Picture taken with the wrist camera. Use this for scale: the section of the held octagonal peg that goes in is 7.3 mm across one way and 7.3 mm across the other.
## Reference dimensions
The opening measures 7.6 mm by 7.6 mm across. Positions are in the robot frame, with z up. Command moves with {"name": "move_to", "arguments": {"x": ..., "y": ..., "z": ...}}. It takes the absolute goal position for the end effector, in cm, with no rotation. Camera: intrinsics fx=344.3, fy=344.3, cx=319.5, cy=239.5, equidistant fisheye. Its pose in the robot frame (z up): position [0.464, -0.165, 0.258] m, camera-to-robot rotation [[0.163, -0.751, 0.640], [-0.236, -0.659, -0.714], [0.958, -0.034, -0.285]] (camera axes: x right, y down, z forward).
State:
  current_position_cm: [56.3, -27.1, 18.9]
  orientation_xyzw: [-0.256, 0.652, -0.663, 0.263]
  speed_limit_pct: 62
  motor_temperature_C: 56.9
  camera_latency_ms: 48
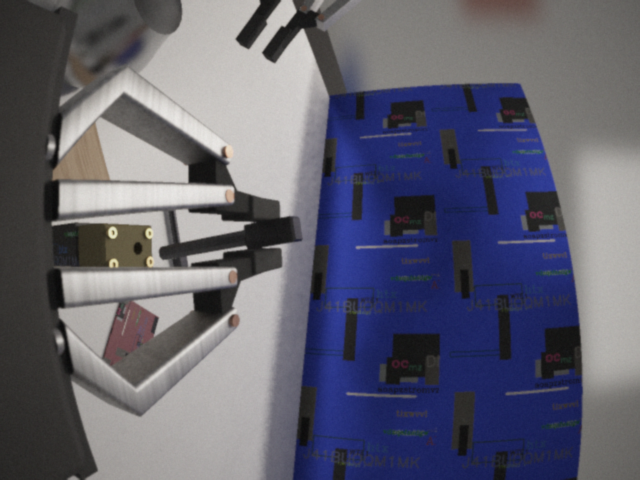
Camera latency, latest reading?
48 ms
